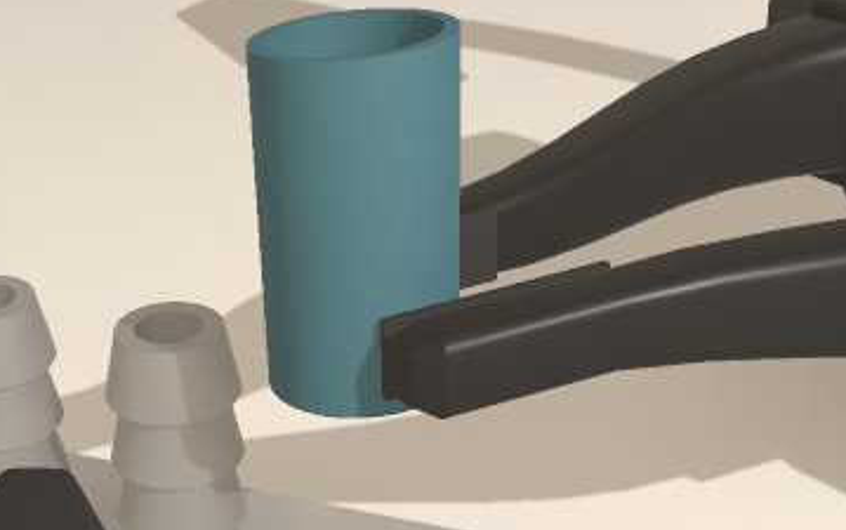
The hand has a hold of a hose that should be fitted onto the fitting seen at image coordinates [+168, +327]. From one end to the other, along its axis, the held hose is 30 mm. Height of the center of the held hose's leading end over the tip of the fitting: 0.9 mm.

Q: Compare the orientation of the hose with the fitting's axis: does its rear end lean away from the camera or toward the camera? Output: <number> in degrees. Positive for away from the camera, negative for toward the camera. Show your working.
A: If it were straight, the hose would be seen about 60° from end-on
It's seen about 65° from end-on
Its rear end leans 65 - 60 = 5° away from the camera, so its lower end points toward the camera
=> 5
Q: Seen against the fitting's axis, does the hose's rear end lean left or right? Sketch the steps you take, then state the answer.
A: Lower end at (363, 377)
20 mm back along its center line: (355, 154)
If it were straight, that would be at (366, 160)
The difference has a component of 9.7 px left
At about 12.47 px/mm, that's 9.7 / 12.47 = 0.8 mm
Its rear end leans asin(0.8 / 20) = 2° that way, so its lower end points right
=> Left
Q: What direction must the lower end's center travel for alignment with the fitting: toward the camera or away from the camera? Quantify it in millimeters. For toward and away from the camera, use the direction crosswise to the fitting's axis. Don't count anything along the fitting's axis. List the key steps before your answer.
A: Lower end at (363, 377), fitting at (168, 327)
Gap along the axis ≈ 0.9 mm
Pushed straight on, it lands at (363, 386)
Its miss has a component of 68.0 px toward the camera
Scale that way ≈ 5.19 px/mm
Offset = 68.0 / 5.19 = 13.1 mm
=> Away, 13.1 mm
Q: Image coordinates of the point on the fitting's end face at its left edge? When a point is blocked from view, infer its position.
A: (114, 329)
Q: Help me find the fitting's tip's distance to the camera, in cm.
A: 14.7 cm
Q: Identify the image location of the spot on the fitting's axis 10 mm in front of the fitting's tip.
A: (162, 231)
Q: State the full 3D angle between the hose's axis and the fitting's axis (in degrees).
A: 5°
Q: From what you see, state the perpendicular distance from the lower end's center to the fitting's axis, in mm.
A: 22.1 mm
